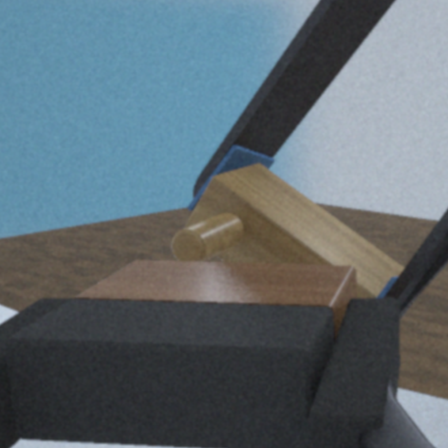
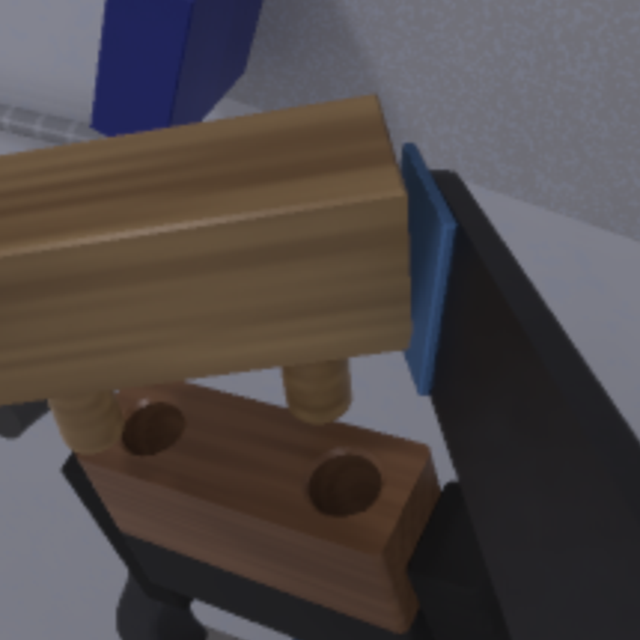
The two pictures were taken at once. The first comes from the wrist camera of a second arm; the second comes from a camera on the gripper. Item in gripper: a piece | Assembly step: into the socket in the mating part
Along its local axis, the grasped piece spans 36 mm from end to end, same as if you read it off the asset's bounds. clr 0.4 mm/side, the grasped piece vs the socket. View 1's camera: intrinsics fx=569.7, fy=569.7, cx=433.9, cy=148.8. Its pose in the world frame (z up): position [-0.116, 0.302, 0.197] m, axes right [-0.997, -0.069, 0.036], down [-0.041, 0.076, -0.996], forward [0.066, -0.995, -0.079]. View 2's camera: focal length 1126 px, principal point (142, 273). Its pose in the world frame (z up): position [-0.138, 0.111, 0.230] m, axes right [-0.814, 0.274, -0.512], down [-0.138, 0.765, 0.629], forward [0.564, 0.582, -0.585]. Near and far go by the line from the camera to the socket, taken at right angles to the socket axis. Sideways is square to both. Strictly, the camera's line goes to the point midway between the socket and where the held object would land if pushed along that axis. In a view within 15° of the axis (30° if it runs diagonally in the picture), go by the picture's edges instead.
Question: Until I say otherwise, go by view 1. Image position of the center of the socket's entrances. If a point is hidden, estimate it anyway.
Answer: (244, 302)
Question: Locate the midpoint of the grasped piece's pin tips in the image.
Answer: (239, 288)
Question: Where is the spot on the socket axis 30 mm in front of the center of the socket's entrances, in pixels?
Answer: (296, 246)
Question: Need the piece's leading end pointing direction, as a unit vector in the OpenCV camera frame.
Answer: [-0.21, 0.12, -0.97]
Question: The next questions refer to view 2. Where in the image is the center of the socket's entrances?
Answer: (241, 451)
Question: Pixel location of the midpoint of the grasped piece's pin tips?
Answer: (205, 416)
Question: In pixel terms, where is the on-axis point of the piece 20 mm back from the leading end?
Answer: (176, 294)
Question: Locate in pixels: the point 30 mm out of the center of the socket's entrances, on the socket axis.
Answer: (161, 267)
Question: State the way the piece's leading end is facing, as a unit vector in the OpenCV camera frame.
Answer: [0.19, 0.71, 0.68]
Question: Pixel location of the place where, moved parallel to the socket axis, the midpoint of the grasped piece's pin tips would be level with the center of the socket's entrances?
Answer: (218, 445)
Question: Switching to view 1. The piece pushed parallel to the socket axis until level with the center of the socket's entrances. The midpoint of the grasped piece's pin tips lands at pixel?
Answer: (227, 301)
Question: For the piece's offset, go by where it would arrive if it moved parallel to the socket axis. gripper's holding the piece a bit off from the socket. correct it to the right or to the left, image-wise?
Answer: to the right
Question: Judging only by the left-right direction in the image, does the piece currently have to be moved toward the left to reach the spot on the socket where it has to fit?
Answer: No
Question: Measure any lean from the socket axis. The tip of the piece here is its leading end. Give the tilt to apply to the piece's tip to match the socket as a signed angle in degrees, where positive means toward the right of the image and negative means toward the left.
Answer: +7°
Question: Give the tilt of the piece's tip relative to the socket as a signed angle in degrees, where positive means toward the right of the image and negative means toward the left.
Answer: -7°
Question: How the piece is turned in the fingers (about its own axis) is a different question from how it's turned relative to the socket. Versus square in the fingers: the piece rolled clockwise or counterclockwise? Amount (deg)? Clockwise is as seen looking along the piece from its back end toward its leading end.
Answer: 1° counterclockwise
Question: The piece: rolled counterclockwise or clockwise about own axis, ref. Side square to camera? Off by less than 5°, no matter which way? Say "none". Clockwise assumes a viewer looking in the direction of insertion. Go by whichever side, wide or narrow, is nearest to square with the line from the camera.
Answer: clockwise
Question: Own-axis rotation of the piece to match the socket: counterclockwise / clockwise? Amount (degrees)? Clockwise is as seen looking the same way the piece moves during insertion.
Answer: 33° clockwise
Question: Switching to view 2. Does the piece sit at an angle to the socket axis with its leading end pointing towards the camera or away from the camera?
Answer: away
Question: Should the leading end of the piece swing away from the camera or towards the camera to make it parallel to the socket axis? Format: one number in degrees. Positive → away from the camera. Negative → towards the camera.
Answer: -4
